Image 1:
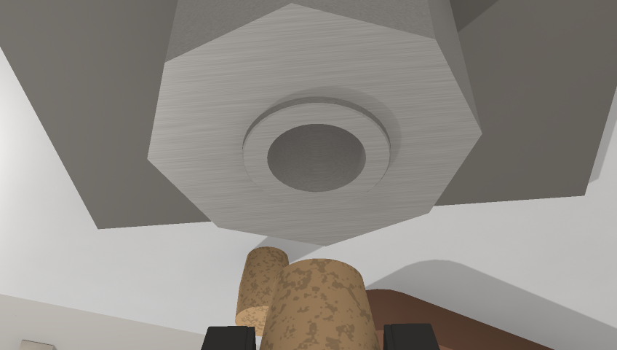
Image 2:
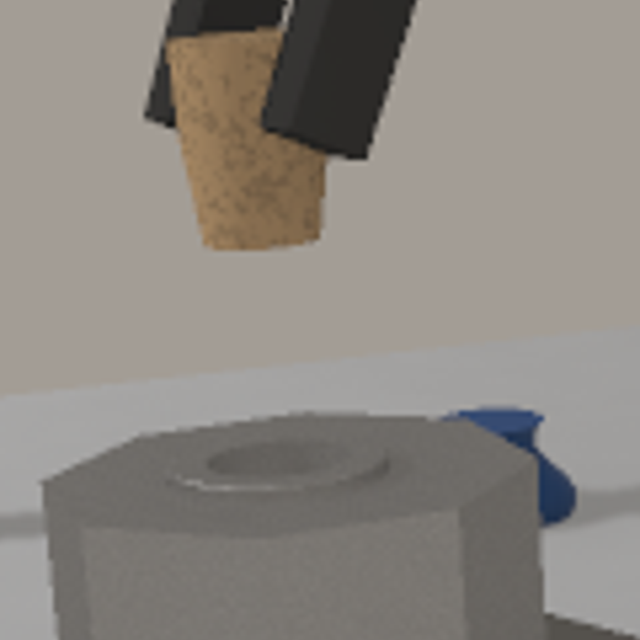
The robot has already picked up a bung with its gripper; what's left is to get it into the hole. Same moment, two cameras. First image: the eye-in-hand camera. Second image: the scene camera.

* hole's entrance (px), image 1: (316, 159)
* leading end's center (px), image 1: (318, 284)
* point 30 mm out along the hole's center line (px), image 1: (318, 262)
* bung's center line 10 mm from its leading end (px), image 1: (319, 327)
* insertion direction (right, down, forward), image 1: [-0.01, -0.74, 0.67]
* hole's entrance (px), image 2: (278, 458)
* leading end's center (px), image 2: (262, 240)
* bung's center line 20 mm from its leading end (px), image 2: (252, 114)
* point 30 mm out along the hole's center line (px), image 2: (264, 276)
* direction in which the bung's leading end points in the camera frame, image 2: [0.07, 0.97, 0.25]
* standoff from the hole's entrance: 35.7 mm
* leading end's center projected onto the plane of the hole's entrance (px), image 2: (279, 458)
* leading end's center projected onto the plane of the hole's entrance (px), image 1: (316, 159)
